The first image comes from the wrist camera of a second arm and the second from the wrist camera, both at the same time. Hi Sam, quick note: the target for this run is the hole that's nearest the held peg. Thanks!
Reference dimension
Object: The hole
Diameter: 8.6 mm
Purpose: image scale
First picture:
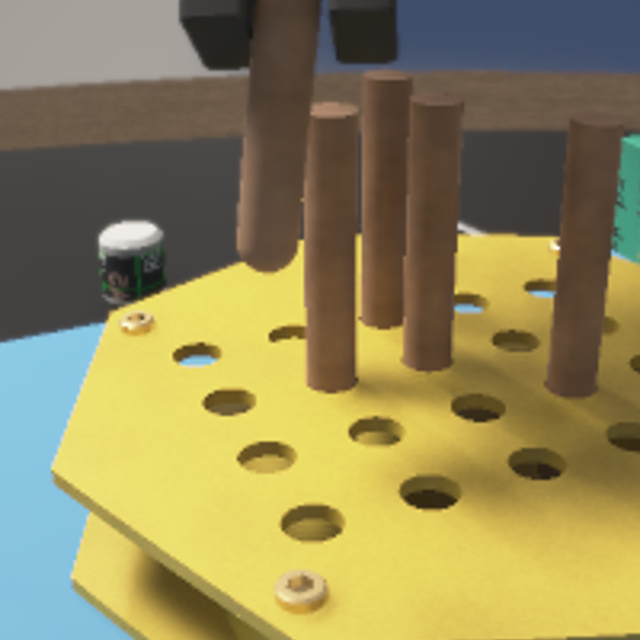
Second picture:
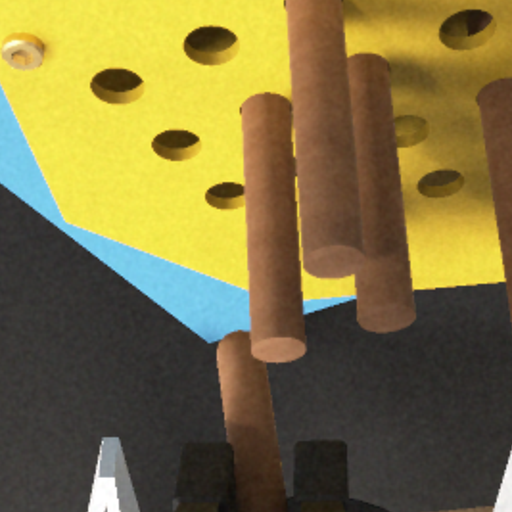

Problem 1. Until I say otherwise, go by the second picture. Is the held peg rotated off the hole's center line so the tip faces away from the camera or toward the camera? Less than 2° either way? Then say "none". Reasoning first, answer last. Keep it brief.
If it were straight, the held peg would be seen about 61° from end-on
It's seen about 57° from end-on
Its tail end leans 61 - 57 = 4° toward the camera, so its tip points away from the camera
Final answer: Away
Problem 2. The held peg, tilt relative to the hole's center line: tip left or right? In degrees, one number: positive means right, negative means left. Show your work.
Tip at (237, 334)
30 mm back along its center line: (259, 492)
If it were straight, that would be at (243, 499)
The difference has a component of 16.4 px right
At about 6.31 px/mm, that's 16.4 / 6.31 = 2.6 mm
Its tail end leans asin(2.6 / 30) = 5° that way, so its tip points left
Final answer: -5
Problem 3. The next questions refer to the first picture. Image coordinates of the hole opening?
(267, 457)
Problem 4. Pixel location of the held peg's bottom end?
(265, 271)
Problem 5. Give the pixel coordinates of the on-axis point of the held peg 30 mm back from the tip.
(285, 40)
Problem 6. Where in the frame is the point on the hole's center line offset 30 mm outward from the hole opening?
(259, 261)
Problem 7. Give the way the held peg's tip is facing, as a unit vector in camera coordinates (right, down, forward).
[-0.12, 0.90, 0.41]
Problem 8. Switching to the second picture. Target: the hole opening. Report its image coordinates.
(228, 196)
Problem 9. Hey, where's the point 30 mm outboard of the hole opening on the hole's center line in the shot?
(233, 342)
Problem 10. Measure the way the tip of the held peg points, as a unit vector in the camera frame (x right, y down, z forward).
[-0.12, -0.86, 0.49]
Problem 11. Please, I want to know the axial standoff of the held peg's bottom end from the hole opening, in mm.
28.6 mm
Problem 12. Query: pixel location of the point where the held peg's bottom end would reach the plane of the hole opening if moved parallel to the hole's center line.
(232, 195)
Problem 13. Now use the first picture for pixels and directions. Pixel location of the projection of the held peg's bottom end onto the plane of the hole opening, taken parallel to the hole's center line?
(273, 456)
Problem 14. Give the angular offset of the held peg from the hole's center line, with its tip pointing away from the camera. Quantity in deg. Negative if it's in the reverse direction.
-4
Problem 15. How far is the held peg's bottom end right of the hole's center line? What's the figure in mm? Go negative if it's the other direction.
0.8
